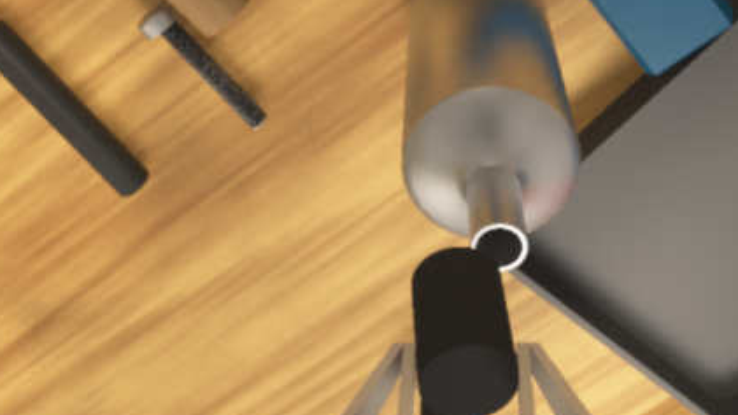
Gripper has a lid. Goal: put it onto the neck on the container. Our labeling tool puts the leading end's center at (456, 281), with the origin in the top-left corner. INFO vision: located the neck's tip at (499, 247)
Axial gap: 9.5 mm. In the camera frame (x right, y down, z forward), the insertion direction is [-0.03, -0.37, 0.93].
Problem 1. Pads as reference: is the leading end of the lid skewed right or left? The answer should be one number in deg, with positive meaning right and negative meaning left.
-6
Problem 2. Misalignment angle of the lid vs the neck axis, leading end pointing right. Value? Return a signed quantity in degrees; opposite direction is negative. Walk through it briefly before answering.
Leading end at (456, 281)
20 mm back along its center line: (468, 374)
If it were straight, that would be at (458, 367)
The difference has a component of 8.7 px right
At about 6.79 px/mm, that's 8.7 / 6.79 = 1.3 mm
Its tail end leans asin(1.3 / 20) = 4° that way, so its leading end points left
Answer: -4
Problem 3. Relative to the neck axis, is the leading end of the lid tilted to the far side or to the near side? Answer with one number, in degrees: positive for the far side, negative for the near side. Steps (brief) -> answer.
Leading end at (456, 281)
20 mm back along its center line: (468, 374)
If it were straight, that would be at (458, 367)
The difference has a component of 8.0 px to the far side
At about 5.36 px/mm, that's 8.0 / 5.36 = 1.5 mm
Its tail end leans asin(1.5 / 20) = 4° that way, so its leading end points to the near side
Answer: -4
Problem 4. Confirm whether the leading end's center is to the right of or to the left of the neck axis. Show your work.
Leading end at (456, 281), neck at (499, 247)
Gap along the axis ≈ 9.5 mm
Pushed straight on, it lands at (455, 246)
Its miss has a component of 43.8 px left
Scale that way ≈ 5.78 px/mm
Offset = 43.8 / 5.78 = 7.6 mm
Answer: Left
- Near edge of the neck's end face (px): (497, 223)
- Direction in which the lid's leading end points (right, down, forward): [-0.10, -0.43, 0.90]
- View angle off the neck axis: 36°
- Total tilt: 6°
